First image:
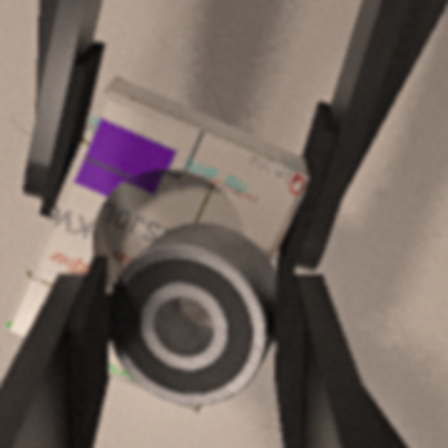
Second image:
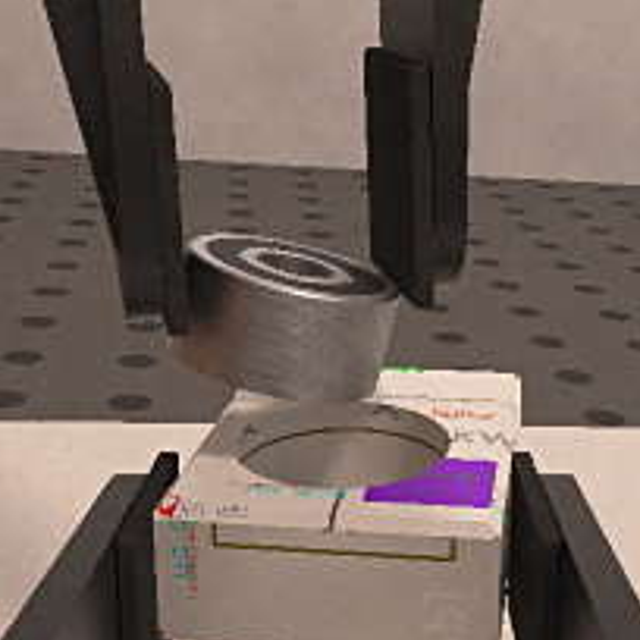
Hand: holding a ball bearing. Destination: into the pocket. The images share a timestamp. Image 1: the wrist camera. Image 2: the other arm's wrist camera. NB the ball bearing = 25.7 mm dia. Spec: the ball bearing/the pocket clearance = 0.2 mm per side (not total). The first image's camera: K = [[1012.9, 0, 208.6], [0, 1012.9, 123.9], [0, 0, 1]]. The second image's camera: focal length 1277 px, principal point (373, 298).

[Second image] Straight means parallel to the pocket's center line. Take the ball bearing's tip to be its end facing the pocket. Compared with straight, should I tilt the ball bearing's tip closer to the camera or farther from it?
Farther from the camera.

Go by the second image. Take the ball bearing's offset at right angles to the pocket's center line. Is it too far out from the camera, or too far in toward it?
Too far out from the camera, 5.1 mm.

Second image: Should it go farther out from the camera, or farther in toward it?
Farther in toward the camera, 5.1 mm.

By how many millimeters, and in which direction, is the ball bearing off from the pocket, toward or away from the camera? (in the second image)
5.1 mm away from the camera

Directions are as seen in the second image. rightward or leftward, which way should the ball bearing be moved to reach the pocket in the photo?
rightward

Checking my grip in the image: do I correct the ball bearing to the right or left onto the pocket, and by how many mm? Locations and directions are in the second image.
Right, 8.0 mm

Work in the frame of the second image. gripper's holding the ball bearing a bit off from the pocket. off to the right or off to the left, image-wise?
to the left

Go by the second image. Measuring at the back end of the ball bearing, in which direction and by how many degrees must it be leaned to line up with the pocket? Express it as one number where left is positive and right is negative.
+15°

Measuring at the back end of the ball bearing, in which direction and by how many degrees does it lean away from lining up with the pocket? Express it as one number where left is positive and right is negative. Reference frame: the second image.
-15°
